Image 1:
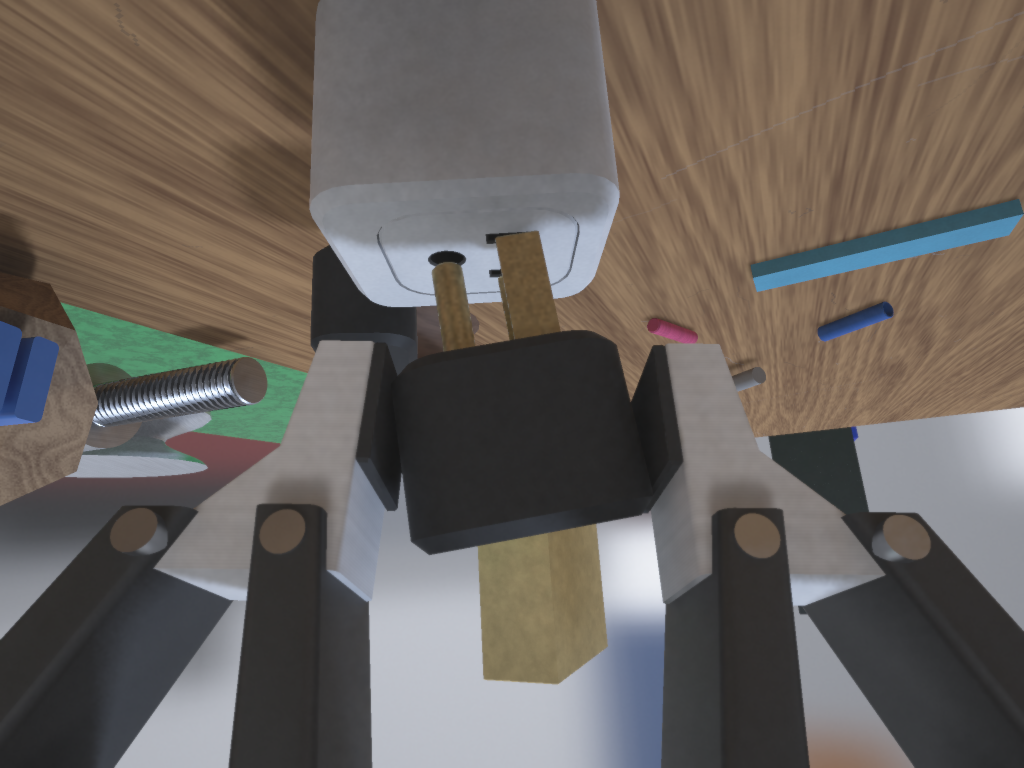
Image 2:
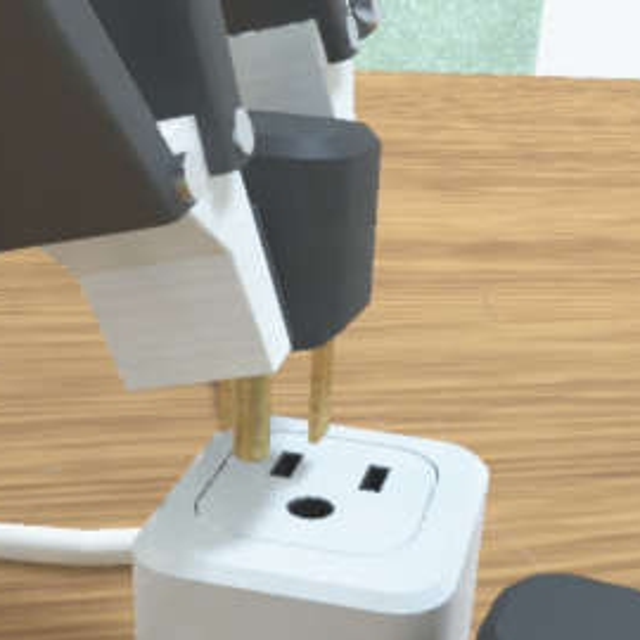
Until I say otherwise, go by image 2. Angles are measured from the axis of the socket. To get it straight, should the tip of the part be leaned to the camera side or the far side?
Lean it 7° to the far side.

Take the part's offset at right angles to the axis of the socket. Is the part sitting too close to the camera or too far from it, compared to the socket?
Too far

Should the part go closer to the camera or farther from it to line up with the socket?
Closer

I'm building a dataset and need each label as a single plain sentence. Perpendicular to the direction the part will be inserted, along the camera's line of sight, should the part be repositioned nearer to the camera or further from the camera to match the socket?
It should be repositioned nearer to the camera.

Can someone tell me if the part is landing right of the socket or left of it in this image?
It's landing left of it.

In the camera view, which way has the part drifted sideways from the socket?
To the left

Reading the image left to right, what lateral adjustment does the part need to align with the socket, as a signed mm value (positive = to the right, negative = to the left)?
+8 mm
